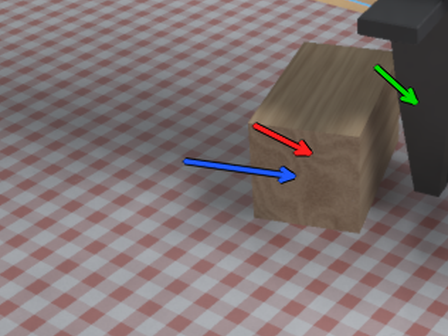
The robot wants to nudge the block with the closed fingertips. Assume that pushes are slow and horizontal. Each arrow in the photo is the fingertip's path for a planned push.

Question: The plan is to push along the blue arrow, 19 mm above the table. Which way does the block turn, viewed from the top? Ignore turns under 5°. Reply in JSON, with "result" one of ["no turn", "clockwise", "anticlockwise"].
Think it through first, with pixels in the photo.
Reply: The push goes from (185, 161) to (292, 176).
In the photo, it goes mostly right.
The center of mass is at (330, 131).
The push's line passes below the center of mass.
Pushing right, below the center of mass, turns it counterclockwise.
Answer: {"result": "anticlockwise"}
